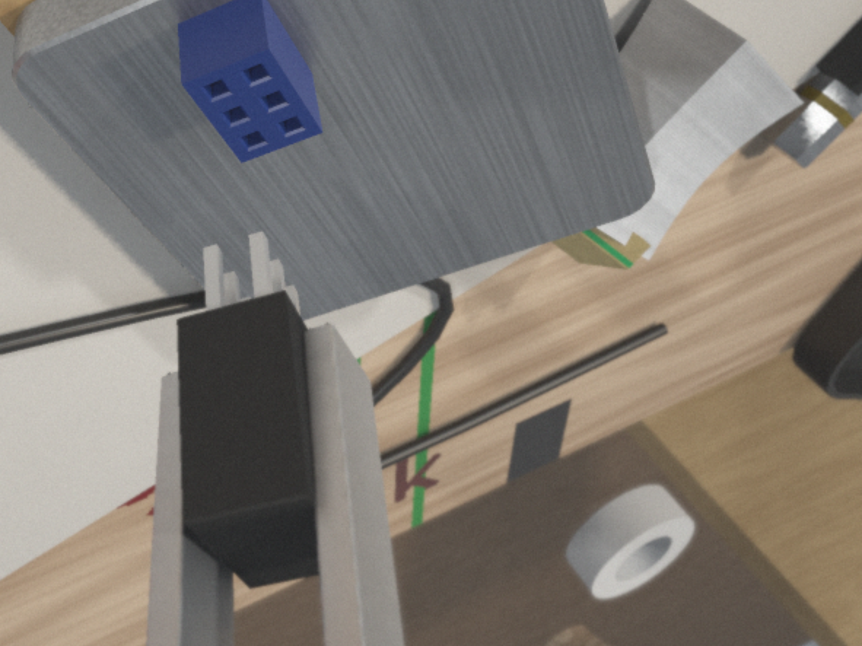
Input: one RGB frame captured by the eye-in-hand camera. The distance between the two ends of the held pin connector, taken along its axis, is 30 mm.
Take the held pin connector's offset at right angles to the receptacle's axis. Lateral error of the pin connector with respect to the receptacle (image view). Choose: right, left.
Left
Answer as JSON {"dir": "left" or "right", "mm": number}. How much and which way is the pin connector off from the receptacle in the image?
{"dir": "left", "mm": 2.4}
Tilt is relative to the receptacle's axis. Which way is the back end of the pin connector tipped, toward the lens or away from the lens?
Toward the lens
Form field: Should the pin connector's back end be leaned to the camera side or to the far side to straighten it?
The back end should be leaned 2° to the far side.
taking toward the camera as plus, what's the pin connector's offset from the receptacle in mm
-2.1 mm
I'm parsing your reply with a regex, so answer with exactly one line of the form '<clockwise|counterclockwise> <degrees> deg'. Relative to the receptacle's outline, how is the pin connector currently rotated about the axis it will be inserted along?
clockwise 5 deg
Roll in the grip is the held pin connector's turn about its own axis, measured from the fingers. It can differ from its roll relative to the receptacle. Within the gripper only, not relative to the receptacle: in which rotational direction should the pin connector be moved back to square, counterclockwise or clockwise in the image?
Counterclockwise
